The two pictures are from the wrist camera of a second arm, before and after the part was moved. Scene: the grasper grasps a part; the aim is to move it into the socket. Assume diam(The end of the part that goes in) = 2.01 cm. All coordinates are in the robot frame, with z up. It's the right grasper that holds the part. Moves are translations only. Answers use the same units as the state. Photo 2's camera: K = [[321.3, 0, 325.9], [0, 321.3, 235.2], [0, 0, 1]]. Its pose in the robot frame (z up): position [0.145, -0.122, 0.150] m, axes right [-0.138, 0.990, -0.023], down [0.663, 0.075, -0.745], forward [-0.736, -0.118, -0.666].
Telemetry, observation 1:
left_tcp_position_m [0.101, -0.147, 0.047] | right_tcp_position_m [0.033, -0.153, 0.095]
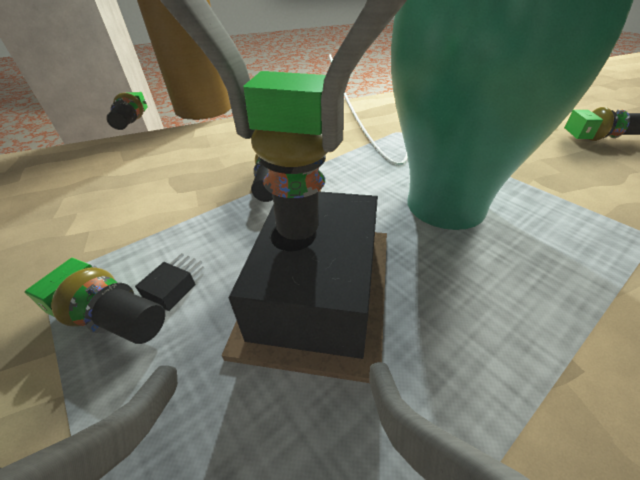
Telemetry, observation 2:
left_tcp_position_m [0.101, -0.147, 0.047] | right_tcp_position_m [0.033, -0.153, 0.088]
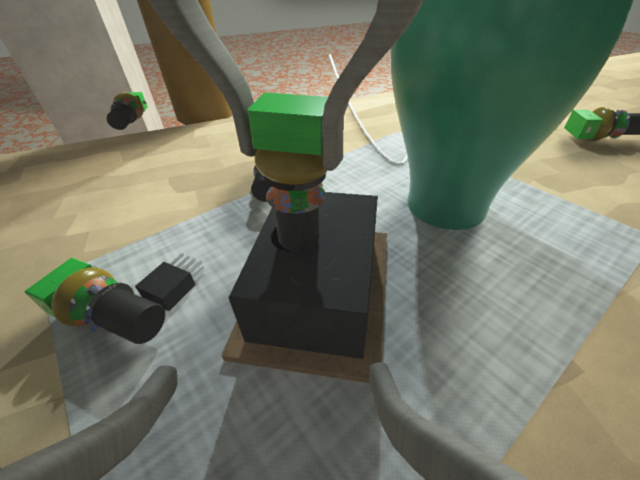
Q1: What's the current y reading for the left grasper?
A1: -0.147 m
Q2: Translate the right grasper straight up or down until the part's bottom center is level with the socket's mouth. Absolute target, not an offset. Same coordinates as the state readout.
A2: [0.033, -0.153, 0.086]
